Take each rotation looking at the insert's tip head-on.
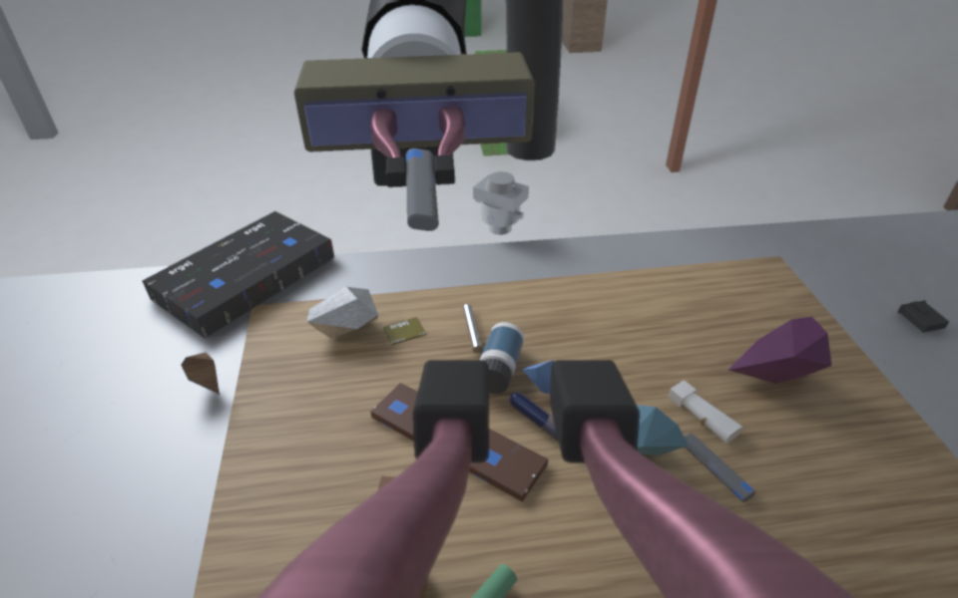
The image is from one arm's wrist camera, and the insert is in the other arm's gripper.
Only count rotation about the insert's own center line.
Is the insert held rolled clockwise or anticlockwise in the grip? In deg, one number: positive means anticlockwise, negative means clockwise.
-13
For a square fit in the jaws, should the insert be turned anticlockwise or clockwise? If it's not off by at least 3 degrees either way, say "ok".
Anticlockwise
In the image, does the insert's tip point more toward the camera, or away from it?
Toward
